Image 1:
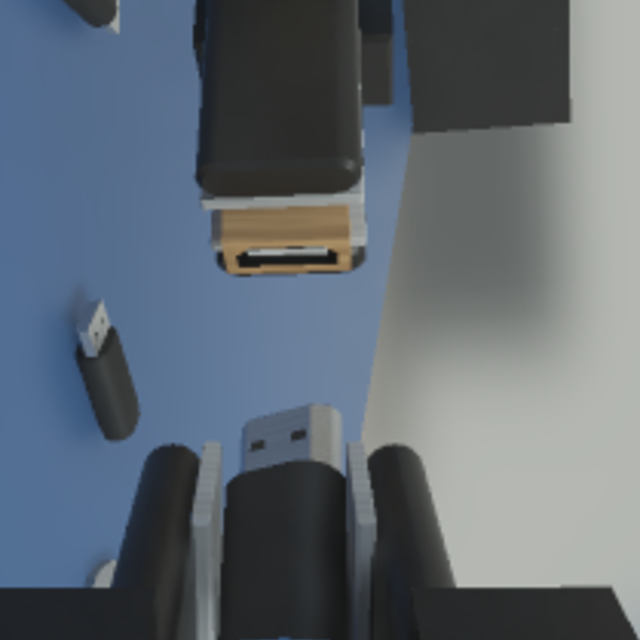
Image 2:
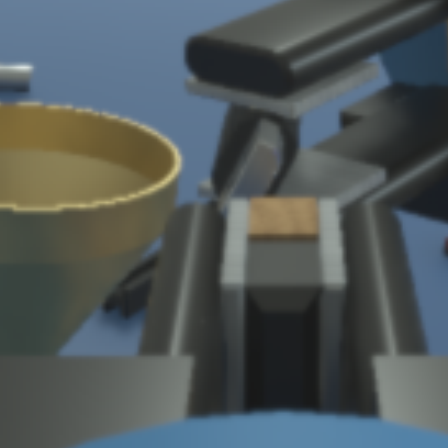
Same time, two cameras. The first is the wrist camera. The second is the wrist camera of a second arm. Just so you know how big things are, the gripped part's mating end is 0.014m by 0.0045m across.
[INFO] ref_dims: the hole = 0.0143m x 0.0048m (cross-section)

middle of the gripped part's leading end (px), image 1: (287, 418)
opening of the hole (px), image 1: (287, 256)
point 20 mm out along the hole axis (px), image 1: (285, 385)
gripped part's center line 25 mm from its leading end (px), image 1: (282, 603)
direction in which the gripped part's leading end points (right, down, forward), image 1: [0.02, -0.84, 0.54]
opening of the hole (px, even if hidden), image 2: (283, 262)
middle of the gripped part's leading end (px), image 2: (250, 188)
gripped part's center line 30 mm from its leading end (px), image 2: (261, 115)
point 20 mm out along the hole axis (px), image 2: (283, 195)
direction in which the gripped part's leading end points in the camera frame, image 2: [-0.03, 0.29, -0.96]
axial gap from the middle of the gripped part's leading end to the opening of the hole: 22.5 mm
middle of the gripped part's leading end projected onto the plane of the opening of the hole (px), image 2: (246, 262)
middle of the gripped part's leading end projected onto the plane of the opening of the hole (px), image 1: (289, 274)

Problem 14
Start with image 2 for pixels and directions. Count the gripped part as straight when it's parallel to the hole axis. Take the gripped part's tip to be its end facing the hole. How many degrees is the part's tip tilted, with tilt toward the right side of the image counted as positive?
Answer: -2°

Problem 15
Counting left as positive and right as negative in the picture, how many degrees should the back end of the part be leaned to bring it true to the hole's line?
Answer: 2°

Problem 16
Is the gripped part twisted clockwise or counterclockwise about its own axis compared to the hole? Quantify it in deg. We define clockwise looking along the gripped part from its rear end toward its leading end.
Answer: counterclockwise, 27 degrees

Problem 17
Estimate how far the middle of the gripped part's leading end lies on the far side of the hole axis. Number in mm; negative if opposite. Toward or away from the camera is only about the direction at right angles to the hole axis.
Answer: 0.2

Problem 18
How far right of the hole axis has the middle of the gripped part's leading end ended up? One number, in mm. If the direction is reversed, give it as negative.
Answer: -4.6

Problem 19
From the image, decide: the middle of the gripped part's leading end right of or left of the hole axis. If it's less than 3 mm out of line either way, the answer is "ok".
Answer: left

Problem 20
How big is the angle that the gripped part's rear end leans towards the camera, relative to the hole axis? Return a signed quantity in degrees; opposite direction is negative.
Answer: 0
